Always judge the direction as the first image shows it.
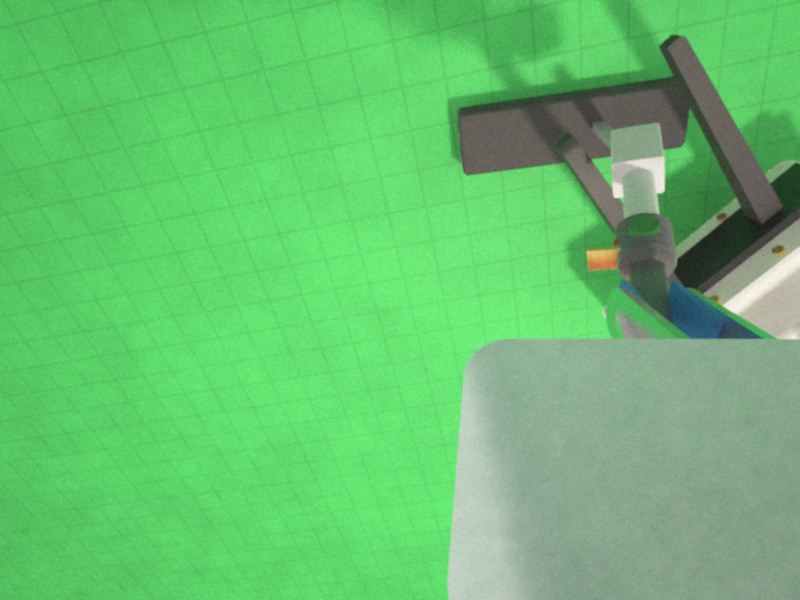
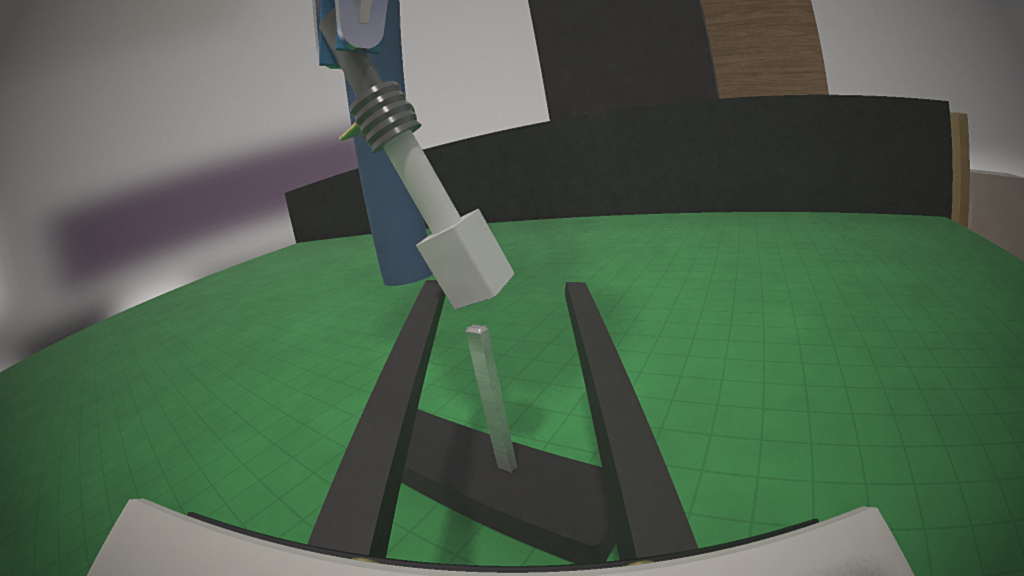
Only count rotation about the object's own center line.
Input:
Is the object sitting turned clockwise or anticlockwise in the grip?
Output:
Anticlockwise
